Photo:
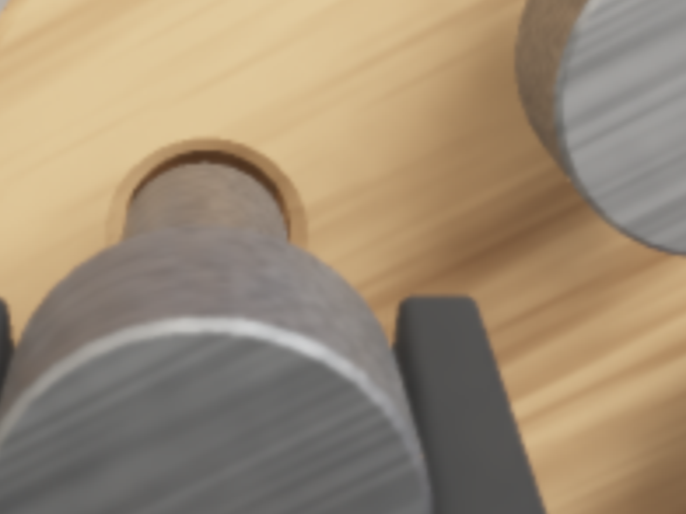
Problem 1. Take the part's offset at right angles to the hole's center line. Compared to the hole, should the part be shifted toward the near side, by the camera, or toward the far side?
Toward the far side, 3.5 mm.

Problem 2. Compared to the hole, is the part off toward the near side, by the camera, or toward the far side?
Toward the near side, 3.5 mm.

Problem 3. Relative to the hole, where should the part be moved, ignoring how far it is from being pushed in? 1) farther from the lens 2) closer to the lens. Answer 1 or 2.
1
